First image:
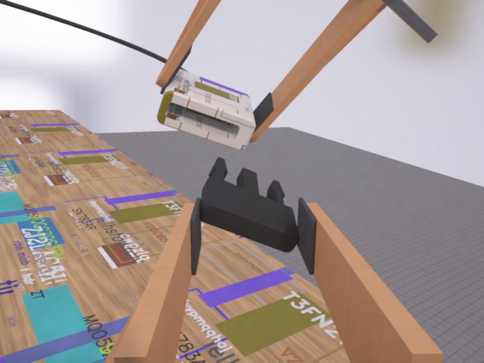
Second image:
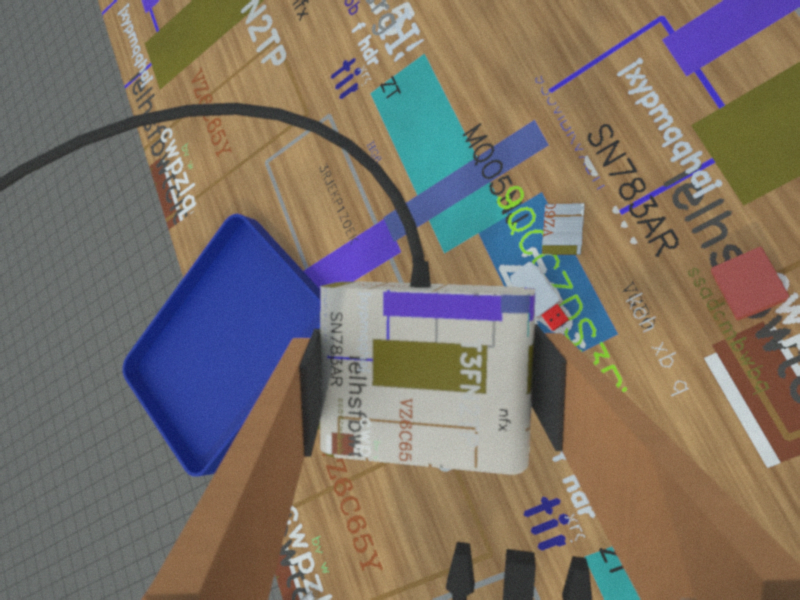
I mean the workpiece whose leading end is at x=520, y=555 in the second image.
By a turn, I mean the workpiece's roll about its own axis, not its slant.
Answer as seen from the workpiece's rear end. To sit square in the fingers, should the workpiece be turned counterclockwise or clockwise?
counterclockwise

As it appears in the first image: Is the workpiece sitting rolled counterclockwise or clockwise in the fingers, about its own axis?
clockwise

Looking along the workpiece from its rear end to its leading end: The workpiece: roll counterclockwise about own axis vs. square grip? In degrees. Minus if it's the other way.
-24.9
